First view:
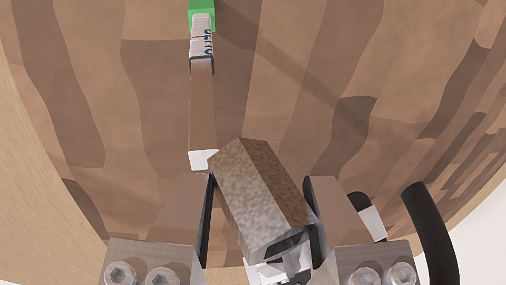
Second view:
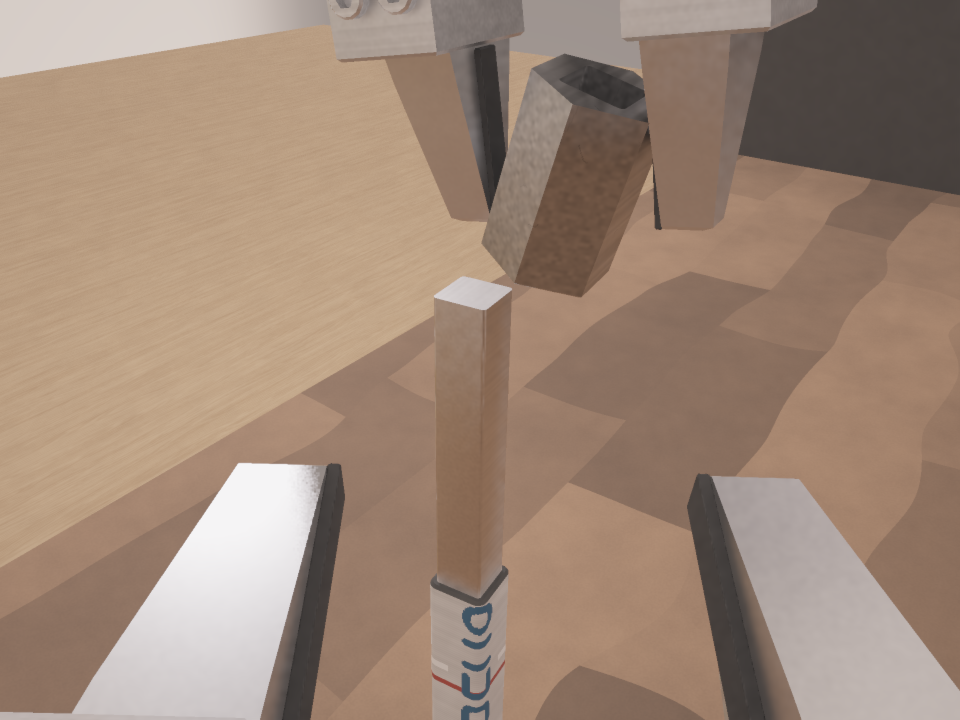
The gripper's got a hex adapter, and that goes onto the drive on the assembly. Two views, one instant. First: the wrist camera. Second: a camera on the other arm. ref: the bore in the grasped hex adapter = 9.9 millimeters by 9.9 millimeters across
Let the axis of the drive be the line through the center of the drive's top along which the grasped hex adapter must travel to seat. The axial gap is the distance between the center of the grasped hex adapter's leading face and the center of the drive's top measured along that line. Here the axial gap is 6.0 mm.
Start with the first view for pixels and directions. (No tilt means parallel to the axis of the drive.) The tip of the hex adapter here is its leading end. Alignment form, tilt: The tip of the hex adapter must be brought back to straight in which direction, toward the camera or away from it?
The tip must be brought back 3° away from the camera.
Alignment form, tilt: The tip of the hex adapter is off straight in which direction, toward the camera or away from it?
The tip is off straight by 3° toward the camera.
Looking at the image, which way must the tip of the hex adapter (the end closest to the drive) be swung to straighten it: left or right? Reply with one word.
right
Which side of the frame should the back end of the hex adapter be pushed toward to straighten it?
Left
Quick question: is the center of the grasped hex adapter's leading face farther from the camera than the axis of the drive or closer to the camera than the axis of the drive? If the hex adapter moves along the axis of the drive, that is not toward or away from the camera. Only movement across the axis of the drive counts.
closer
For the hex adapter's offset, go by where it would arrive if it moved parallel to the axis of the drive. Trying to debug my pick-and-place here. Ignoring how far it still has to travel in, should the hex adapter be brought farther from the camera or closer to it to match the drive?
Farther
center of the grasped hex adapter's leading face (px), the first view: (237, 160)
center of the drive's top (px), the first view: (204, 160)
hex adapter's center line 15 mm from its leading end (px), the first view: (259, 202)
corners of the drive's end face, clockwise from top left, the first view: (187, 151), (218, 148), (220, 168), (191, 170)
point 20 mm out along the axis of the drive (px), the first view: (207, 215)
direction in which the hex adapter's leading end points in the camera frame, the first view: [-0.41, -0.68, 0.61]
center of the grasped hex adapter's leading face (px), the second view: (544, 259)
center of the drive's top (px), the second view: (473, 292)
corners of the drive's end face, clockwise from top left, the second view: (432, 296), (462, 275), (513, 288), (485, 310)
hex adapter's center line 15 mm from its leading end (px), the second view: (574, 173)
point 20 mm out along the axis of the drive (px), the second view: (474, 169)
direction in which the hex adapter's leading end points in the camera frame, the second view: [-0.24, 0.75, 0.62]
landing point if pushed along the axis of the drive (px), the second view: (542, 294)
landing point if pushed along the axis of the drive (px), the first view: (234, 146)
